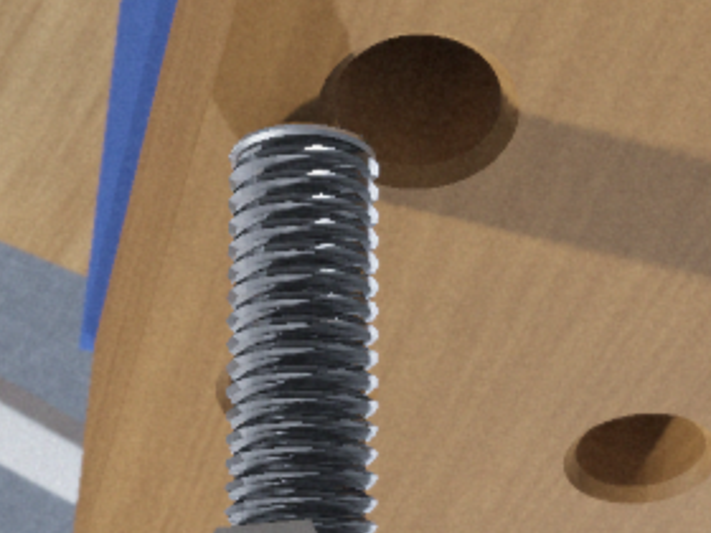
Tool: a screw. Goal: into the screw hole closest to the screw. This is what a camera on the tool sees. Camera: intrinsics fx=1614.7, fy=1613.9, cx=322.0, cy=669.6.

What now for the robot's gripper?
Swing the screw's tail end 22 degrees toward the camera, pivoting on its tip. Shift the screw 0.0075 m right and 0.0016 m toward the camera. Then push it straight in.

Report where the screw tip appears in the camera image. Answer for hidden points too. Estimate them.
x=303, y=152

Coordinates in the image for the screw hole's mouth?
x=417, y=115

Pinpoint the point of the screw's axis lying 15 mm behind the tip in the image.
x=301, y=372

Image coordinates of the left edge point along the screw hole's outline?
x=333, y=114

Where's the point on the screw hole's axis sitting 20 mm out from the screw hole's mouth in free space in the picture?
x=419, y=354

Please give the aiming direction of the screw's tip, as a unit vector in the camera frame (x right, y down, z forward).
[0.01, -0.99, 0.11]

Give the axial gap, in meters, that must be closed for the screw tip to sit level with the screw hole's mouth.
0.0018 m

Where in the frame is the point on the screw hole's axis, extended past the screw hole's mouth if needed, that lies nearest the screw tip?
x=417, y=135

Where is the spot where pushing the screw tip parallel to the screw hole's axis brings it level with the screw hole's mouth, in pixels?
x=304, y=132

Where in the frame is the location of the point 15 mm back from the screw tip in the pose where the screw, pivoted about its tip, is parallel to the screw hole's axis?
x=297, y=329
